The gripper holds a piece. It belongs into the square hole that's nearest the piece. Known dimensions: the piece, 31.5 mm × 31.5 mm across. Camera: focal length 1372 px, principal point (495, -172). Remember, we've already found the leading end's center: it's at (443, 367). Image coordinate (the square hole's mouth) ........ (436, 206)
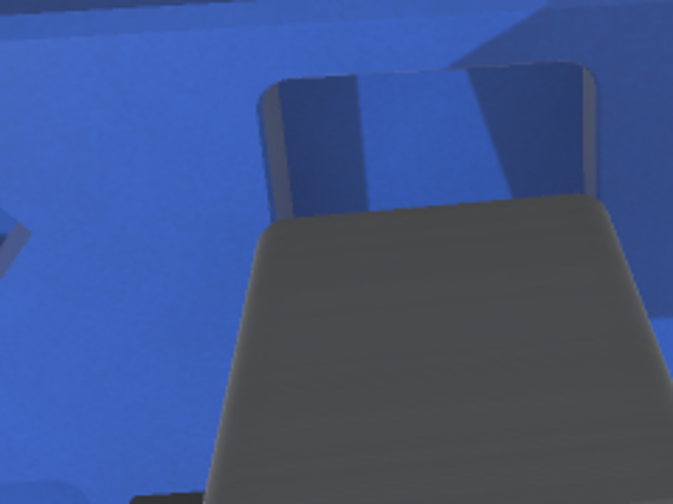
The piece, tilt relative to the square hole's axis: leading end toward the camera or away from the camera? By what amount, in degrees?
16° away
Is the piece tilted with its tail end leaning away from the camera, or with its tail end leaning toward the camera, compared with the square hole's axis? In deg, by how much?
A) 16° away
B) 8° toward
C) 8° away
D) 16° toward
D
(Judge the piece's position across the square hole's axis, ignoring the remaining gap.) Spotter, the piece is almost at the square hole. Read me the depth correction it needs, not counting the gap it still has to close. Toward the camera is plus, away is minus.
+5.5 mm
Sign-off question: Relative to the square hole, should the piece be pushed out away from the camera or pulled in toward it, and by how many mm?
In toward the camera, 5.5 mm
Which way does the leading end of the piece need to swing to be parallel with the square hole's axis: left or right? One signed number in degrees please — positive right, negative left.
+2
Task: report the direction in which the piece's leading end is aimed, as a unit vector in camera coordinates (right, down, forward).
[-0.08, -0.14, 0.99]
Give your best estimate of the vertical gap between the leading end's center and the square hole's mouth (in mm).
15.2
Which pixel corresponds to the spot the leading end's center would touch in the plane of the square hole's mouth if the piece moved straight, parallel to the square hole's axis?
(439, 250)
